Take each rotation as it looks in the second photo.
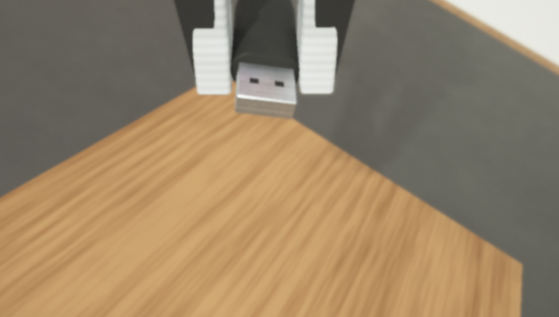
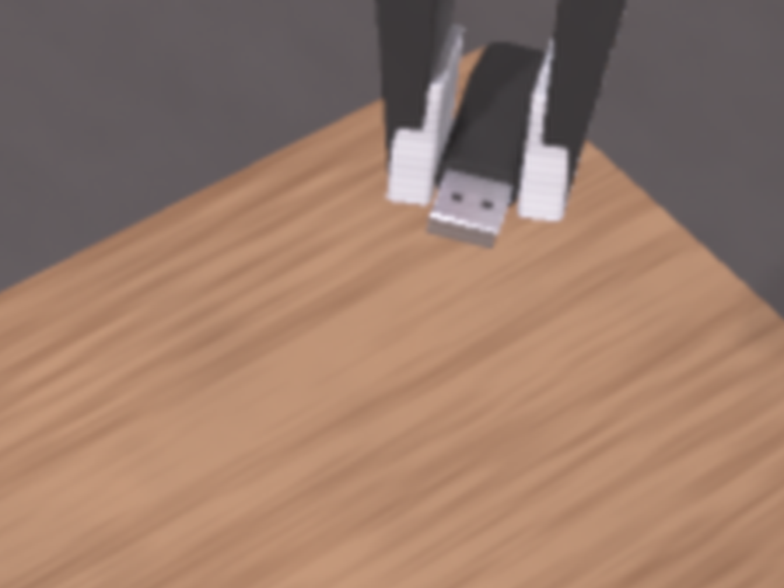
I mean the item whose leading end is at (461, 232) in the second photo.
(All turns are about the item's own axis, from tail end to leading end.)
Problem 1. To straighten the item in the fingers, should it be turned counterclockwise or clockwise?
counterclockwise
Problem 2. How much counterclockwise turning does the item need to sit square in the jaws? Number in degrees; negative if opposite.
9
